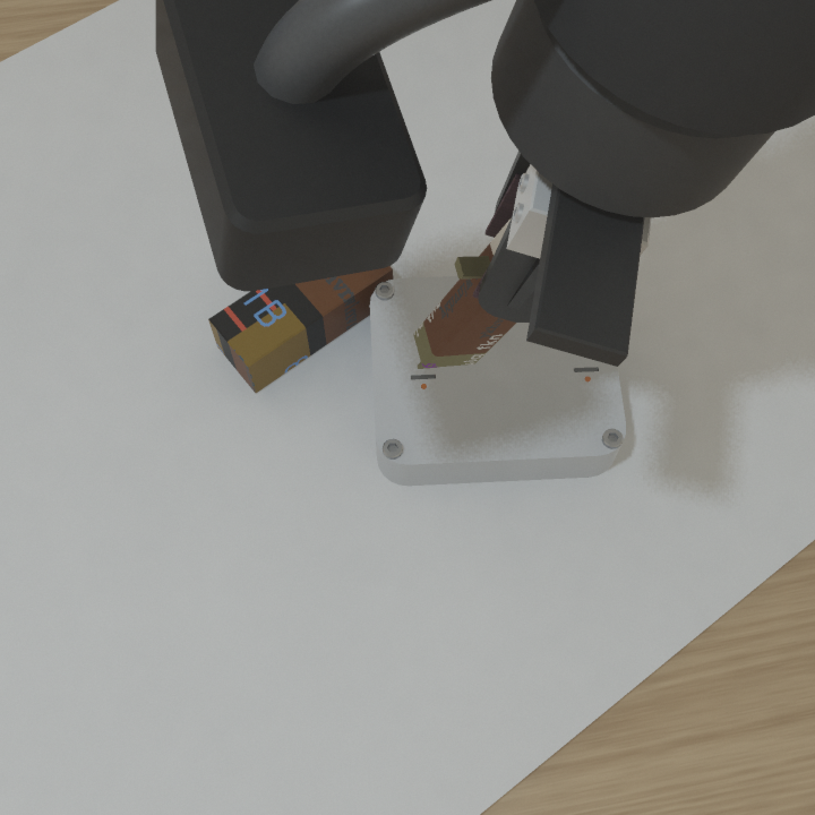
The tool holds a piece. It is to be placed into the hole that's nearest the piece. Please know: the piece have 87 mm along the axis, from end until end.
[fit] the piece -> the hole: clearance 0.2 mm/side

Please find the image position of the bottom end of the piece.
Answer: (428, 366)
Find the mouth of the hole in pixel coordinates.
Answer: (423, 376)
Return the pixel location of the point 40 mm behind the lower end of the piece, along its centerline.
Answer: (481, 308)
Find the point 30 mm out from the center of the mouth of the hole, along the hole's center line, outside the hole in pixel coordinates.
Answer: (424, 335)
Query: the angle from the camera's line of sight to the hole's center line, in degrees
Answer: 26.2°
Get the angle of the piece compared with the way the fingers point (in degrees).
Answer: 9.8°
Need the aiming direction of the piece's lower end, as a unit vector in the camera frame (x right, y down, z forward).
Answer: [-0.37, 0.39, 0.84]
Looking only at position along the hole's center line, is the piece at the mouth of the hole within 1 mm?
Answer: no
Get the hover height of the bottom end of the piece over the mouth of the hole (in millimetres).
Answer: 20 mm
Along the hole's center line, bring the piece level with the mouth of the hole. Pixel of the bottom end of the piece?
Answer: (426, 393)
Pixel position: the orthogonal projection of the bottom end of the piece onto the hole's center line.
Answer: (424, 349)
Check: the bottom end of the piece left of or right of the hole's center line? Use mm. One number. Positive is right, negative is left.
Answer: 2
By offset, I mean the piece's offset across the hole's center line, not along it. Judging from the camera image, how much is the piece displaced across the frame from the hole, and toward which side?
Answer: 2 mm toward the right
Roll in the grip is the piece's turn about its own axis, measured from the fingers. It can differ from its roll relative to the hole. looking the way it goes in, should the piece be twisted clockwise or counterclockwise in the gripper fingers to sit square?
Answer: clockwise
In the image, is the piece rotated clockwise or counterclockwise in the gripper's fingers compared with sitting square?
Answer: counterclockwise
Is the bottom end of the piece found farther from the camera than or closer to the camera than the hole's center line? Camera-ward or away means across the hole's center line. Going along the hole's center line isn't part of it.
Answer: closer
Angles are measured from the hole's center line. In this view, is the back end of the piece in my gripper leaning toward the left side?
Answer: No
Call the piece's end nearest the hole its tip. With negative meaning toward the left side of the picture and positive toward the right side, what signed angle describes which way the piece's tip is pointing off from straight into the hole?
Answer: -21.6°
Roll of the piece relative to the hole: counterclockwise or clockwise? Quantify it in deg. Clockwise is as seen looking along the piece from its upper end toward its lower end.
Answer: counterclockwise, 12.1°
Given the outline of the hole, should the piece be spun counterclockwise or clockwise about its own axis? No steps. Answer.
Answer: clockwise
